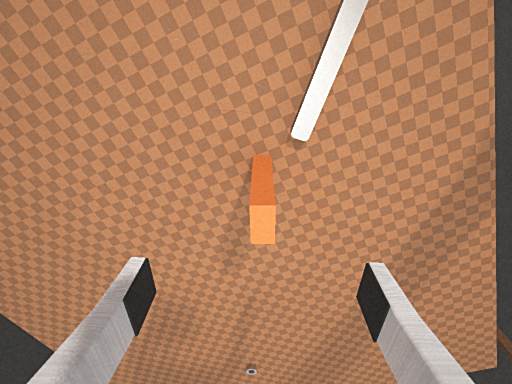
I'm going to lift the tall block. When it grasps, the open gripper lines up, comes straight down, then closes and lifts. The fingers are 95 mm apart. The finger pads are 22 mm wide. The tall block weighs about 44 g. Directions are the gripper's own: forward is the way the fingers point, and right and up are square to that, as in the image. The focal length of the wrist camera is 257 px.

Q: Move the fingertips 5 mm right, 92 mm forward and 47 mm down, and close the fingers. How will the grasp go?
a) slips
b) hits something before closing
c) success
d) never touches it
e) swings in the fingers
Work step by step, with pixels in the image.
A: Open fingertips: (207, 232) and (318, 235)
Their height above the table: 55 mm
Way in: clear.
Between the pads: nothing. They close 8 mm to the side of it.
Answer: d

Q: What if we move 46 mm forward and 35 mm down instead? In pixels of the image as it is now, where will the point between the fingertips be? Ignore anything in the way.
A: (256, 262)

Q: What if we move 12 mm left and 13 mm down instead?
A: (231, 296)

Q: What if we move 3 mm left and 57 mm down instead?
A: (249, 350)

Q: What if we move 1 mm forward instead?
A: (255, 275)

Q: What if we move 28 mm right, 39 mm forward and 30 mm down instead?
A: (299, 264)

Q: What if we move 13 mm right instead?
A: (284, 278)

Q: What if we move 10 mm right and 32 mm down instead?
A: (274, 322)
